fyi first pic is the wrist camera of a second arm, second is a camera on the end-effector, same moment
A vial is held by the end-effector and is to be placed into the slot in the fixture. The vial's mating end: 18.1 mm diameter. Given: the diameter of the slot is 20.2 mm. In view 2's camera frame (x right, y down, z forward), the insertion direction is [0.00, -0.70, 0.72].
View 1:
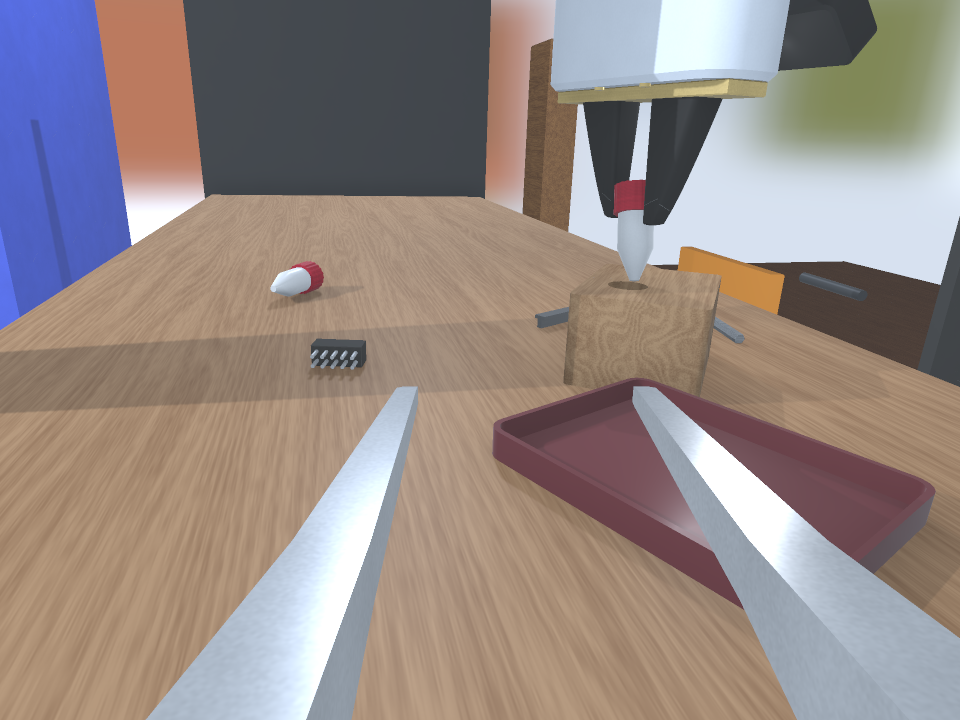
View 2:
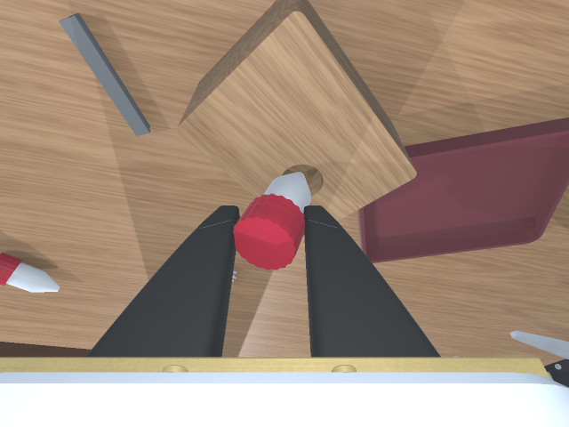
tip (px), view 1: (634, 280)
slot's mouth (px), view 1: (627, 285)
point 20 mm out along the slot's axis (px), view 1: (632, 246)
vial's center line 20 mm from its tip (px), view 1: (635, 241)
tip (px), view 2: (299, 176)
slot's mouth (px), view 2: (301, 182)
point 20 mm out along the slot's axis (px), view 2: (303, 211)
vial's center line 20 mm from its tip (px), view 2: (287, 199)
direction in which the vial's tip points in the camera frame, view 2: [0.28, -0.57, 0.77]
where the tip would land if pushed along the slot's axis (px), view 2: (299, 173)
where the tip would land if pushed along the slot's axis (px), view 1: (633, 284)
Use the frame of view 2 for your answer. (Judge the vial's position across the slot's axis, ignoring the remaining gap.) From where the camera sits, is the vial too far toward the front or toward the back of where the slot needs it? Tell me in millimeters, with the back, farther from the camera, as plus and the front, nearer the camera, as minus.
-5.0 mm
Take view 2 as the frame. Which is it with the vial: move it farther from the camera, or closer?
Move it farther from the camera, 5.0 mm.
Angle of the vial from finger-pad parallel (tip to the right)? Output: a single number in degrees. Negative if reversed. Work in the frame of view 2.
16.6
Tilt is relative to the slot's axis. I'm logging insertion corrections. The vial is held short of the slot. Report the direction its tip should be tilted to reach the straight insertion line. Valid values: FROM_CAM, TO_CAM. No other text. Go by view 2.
TO_CAM
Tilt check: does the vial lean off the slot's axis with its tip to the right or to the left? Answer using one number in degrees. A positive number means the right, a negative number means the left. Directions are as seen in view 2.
15.9
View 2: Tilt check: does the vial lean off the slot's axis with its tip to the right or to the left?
right
